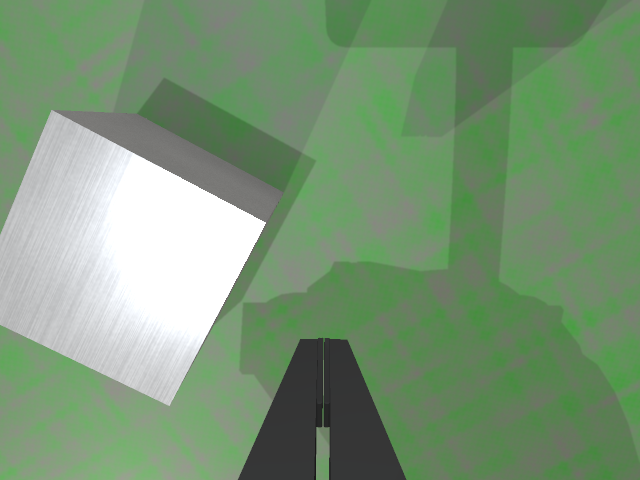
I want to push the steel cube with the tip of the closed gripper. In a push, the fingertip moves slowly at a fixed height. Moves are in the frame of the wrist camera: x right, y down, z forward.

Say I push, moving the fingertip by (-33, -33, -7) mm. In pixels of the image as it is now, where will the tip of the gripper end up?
(180, 209)

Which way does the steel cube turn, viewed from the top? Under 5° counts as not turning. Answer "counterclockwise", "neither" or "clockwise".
counterclockwise

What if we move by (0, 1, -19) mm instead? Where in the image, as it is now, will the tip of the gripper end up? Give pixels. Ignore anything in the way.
(324, 373)
